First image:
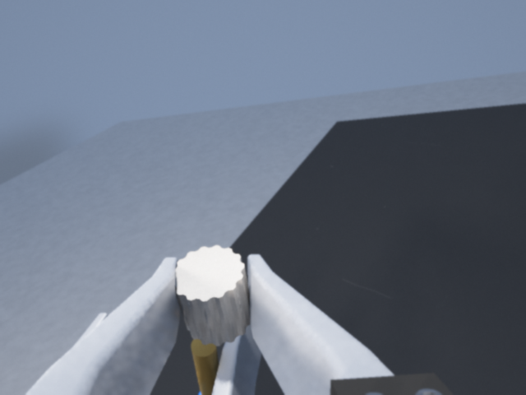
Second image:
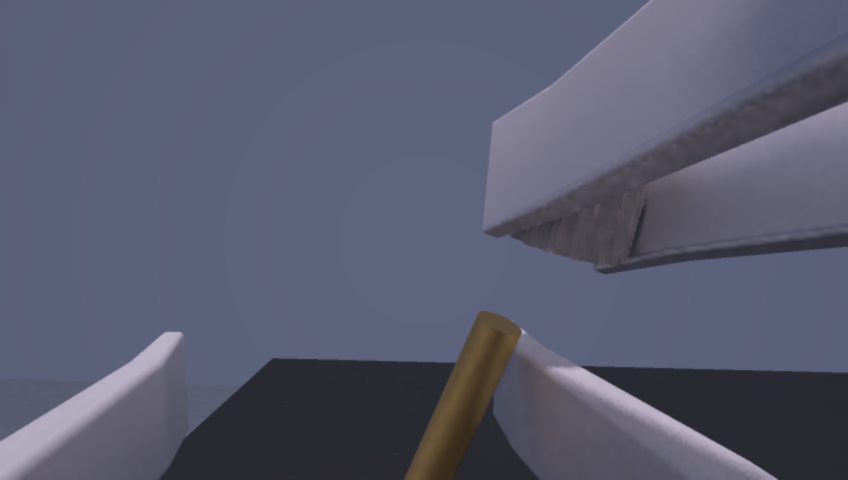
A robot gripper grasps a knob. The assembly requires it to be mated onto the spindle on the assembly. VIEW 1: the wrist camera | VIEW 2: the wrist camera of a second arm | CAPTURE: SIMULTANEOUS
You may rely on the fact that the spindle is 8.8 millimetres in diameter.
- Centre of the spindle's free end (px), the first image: (203, 345)
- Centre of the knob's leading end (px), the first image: (219, 316)
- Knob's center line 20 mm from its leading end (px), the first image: (208, 275)
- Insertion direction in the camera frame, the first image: [-0.01, 0.71, 0.71]
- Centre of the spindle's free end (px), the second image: (500, 322)
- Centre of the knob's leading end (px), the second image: (565, 246)
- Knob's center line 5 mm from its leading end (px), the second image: (572, 220)
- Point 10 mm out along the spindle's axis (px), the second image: (521, 275)
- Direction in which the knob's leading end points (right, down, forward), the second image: [-0.23, 0.95, 0.20]
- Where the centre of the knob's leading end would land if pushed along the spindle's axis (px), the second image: (527, 327)
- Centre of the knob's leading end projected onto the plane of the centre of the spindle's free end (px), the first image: (222, 342)

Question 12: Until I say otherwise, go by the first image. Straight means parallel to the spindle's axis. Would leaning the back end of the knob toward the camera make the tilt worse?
No

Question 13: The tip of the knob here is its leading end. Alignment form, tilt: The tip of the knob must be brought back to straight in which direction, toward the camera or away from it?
The tip must be brought back 8° away from the camera.

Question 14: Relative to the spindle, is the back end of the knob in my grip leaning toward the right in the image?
No

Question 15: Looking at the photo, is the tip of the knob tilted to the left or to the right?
To the right.
